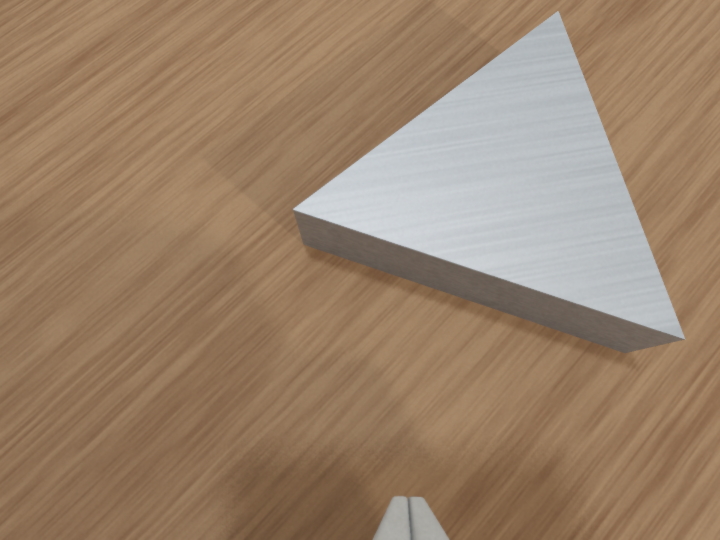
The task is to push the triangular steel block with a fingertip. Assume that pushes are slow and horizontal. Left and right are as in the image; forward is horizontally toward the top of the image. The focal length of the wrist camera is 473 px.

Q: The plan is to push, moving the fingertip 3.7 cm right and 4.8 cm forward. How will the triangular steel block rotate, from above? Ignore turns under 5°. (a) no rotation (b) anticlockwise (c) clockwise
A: b

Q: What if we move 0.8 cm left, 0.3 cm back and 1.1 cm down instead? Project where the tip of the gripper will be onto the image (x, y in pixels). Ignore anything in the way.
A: (363, 515)

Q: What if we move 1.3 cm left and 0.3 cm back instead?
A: (332, 527)
